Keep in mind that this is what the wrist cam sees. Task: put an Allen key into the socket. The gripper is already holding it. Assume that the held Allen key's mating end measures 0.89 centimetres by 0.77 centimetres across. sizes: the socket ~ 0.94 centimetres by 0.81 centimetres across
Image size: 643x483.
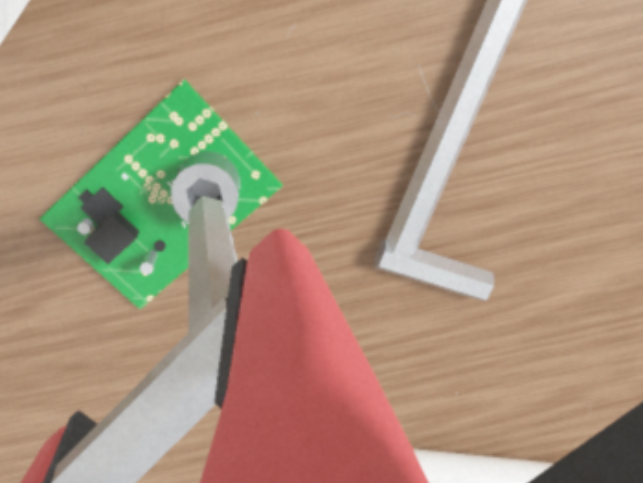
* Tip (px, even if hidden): (208, 215)
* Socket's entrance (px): (204, 196)
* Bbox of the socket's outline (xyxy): [186, 178, 222, 213]
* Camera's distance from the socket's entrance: 18.8 cm
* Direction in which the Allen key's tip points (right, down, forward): [-0.14, -0.32, 0.94]
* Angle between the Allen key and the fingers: 9.7 deg
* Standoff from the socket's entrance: 19.1 mm
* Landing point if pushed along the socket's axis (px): (214, 188)
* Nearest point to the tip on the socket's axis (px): (197, 223)
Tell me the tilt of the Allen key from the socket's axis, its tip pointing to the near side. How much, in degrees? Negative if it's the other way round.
-8.9
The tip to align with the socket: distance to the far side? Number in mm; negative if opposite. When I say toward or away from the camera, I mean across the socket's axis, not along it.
2.6
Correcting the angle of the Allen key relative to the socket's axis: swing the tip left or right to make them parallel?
Right
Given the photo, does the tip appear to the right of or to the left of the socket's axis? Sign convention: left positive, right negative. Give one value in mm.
-1.8
